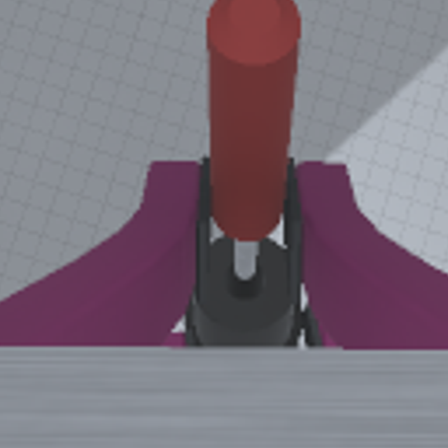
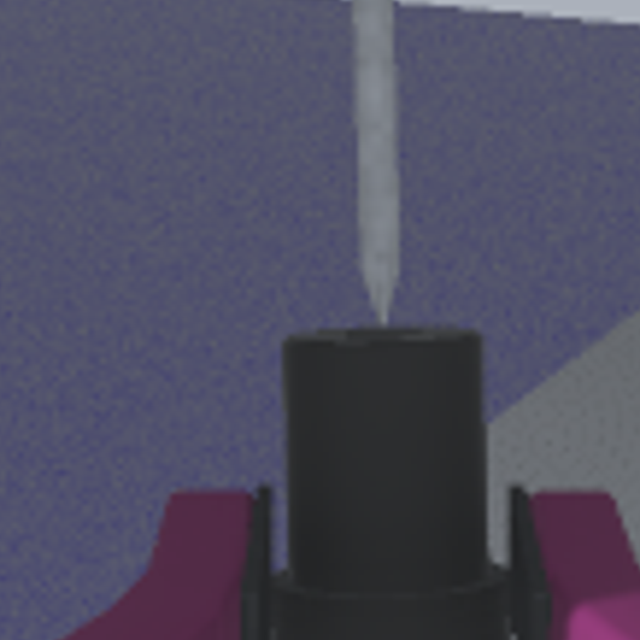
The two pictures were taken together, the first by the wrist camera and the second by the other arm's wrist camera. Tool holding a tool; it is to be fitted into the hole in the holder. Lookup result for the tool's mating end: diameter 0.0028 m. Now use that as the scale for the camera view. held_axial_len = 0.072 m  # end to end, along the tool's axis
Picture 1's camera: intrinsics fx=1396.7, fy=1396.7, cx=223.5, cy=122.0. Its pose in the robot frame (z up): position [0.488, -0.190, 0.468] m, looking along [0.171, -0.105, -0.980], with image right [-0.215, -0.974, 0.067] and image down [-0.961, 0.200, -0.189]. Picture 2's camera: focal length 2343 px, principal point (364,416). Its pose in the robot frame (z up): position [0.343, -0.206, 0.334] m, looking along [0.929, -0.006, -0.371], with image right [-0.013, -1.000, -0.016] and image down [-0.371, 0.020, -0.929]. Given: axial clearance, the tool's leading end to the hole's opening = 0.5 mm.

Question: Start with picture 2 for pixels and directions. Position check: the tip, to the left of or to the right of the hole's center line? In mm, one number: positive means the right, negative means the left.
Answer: 0
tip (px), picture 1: (244,278)
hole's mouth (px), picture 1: (244,279)
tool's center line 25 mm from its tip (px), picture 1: (247,209)
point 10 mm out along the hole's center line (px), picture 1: (245,254)
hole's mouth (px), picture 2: (382,333)
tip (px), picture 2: (382,326)
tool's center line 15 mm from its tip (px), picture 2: (376,112)
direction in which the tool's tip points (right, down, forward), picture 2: [0.03, 0.99, 0.11]
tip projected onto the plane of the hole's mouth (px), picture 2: (382,333)
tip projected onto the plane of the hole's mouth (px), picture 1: (244,279)
